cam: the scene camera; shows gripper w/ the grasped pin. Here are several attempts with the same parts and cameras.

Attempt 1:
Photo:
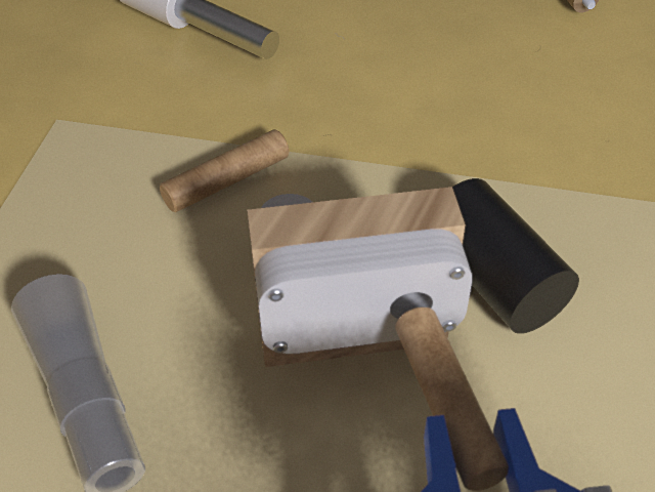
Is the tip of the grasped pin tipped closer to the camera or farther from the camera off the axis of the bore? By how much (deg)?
Closer, 2°

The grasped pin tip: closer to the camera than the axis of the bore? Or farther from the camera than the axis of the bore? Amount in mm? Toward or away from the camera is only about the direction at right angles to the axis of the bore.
0 mm
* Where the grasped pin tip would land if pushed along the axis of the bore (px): [411, 306]
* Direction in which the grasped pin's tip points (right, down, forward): [-0.29, -0.72, 0.63]

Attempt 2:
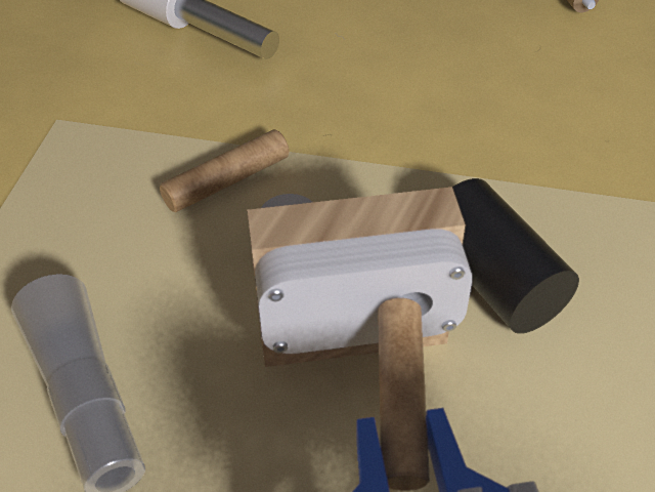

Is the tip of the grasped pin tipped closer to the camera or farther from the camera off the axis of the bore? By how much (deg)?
Closer, 5°

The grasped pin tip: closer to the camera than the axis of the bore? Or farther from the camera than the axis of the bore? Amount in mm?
Closer, 3 mm
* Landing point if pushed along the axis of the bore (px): [398, 304]
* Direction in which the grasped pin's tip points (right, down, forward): [0.01, -0.82, 0.58]

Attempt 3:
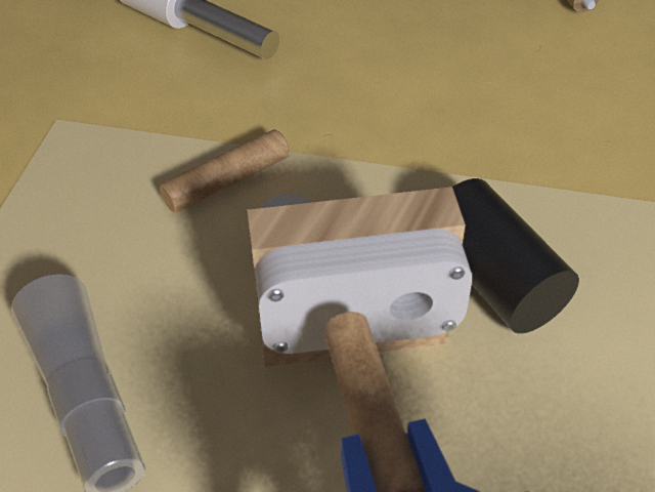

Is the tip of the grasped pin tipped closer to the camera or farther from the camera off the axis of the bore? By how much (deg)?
Closer, 3°

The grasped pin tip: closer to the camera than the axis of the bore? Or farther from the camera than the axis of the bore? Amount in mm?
Closer, 14 mm
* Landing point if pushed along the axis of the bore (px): [339, 295]
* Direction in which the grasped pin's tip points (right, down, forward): [-0.25, -0.75, 0.62]

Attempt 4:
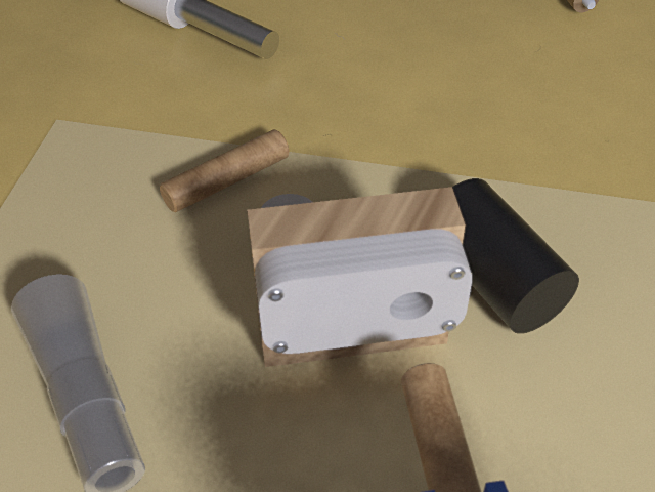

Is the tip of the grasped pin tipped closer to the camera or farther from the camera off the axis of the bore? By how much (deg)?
0°

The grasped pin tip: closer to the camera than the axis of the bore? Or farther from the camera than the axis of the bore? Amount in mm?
Closer, 3 mm
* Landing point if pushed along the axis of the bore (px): [404, 301]
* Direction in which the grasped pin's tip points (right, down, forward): [-0.16, -0.74, 0.66]

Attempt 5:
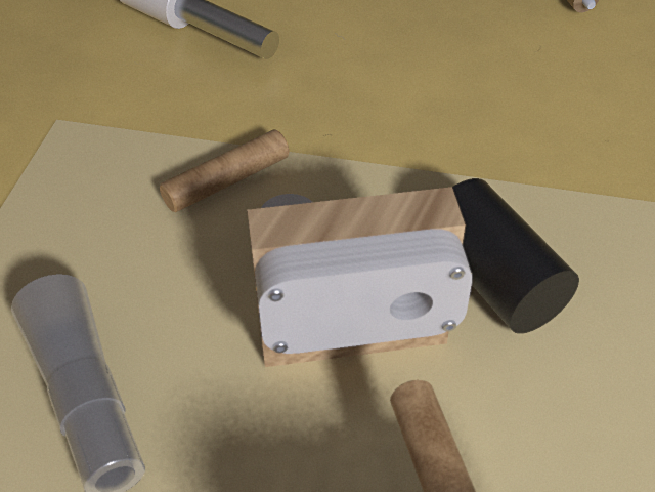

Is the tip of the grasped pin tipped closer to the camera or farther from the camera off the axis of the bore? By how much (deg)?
Farther, 3°

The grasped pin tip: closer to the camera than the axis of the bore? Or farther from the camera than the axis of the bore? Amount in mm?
Farther, 7 mm
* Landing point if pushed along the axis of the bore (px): [393, 323]
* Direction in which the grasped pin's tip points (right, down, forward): [-0.25, -0.67, 0.70]

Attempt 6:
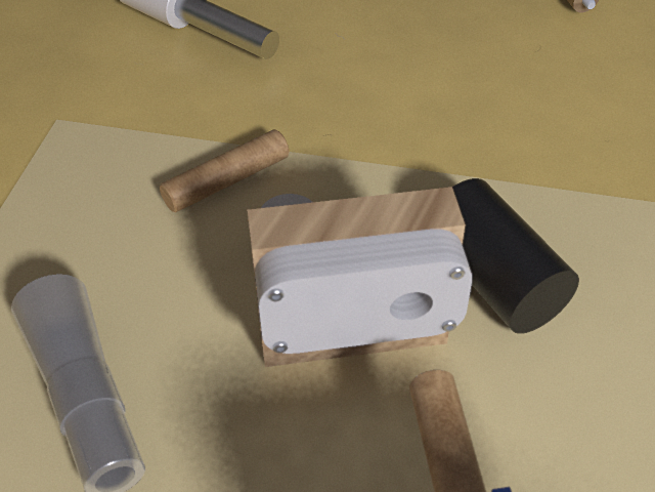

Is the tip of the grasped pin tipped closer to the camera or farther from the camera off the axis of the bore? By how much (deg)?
0°

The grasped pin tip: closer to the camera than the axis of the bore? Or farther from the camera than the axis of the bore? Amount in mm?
0 mm
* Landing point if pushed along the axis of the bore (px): [411, 306]
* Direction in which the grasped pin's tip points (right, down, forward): [-0.15, -0.74, 0.66]
